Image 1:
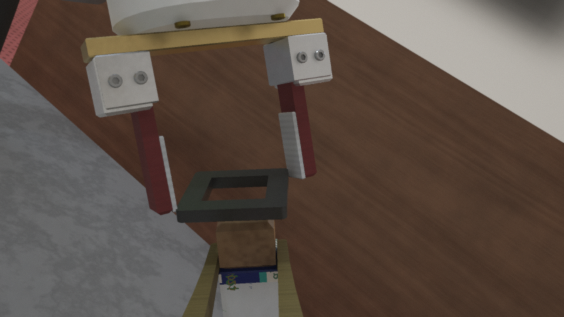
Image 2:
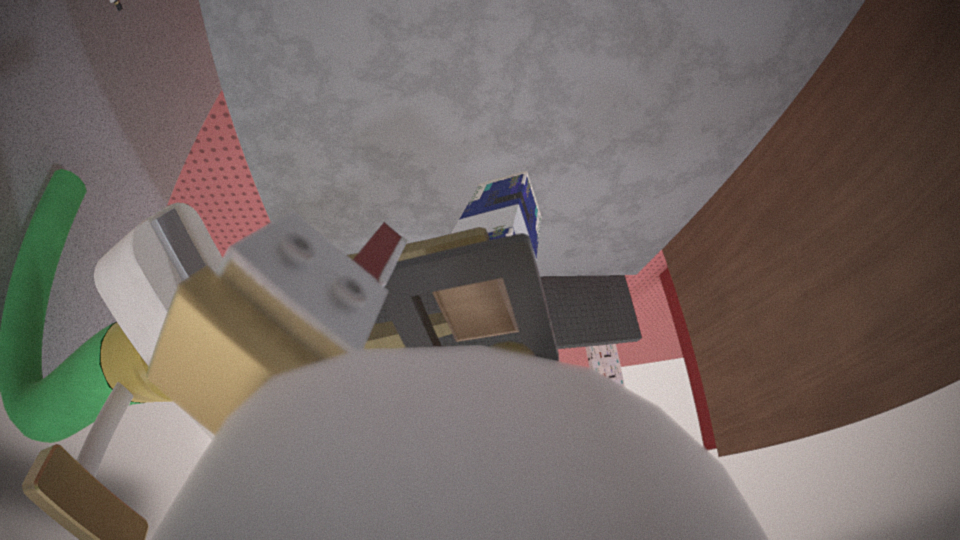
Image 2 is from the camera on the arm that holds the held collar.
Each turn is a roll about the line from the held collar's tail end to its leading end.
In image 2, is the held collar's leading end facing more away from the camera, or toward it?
Away

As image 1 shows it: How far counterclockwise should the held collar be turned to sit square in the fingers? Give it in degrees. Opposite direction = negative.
+31
